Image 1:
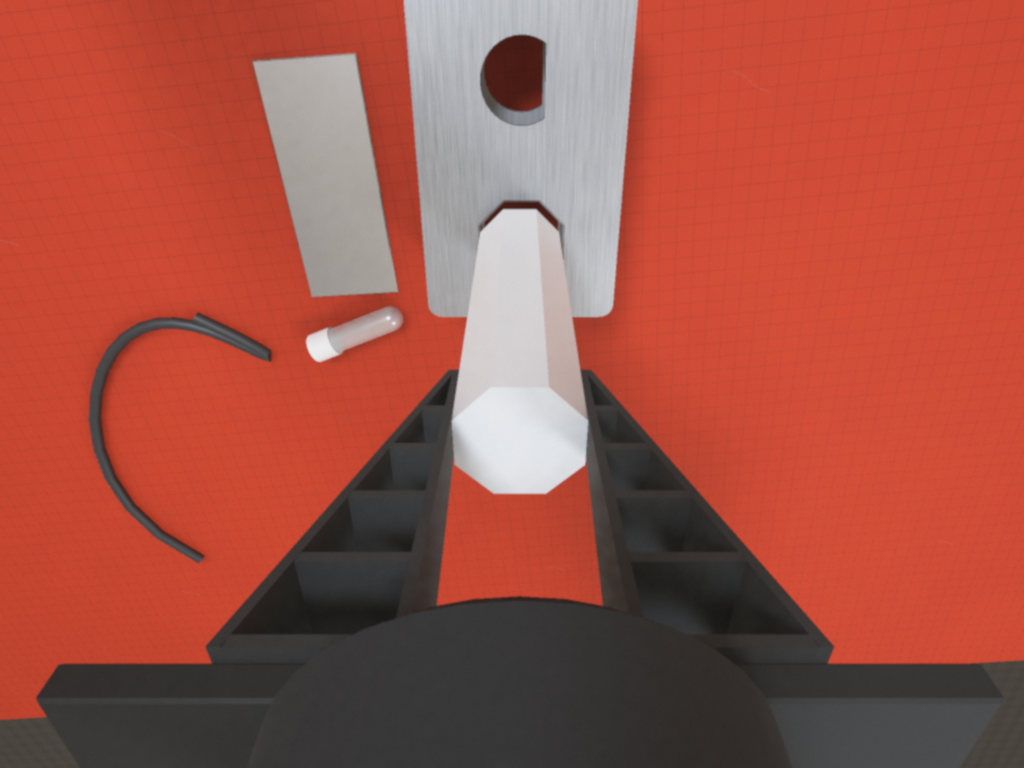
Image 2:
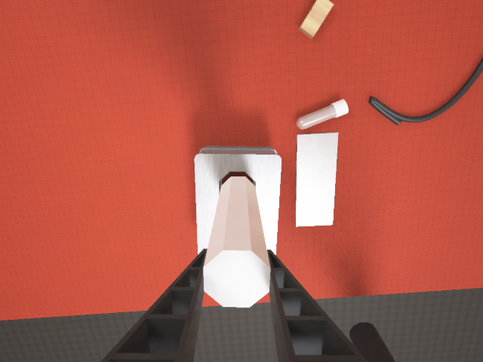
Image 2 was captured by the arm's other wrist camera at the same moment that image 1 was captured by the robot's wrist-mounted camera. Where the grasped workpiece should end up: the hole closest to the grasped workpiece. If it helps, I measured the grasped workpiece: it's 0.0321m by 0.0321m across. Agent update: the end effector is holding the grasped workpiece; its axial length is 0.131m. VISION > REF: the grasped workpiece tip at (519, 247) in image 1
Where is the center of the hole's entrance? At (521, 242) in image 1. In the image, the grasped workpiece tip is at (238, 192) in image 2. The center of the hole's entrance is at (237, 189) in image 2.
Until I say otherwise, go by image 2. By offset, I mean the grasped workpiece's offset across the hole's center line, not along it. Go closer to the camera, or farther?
Closer.
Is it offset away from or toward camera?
Away
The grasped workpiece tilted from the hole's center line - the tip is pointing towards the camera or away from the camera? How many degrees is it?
Away, 1 deg
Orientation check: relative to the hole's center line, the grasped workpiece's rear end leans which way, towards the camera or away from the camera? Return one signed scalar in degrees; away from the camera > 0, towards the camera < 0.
-1
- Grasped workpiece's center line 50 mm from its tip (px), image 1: (519, 299)
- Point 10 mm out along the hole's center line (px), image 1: (521, 250)
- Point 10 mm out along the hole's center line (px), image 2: (237, 192)
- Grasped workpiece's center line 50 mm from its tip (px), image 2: (237, 213)
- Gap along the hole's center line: 8 mm
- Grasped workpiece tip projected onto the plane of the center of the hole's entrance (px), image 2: (238, 189)
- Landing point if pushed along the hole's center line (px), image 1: (519, 241)
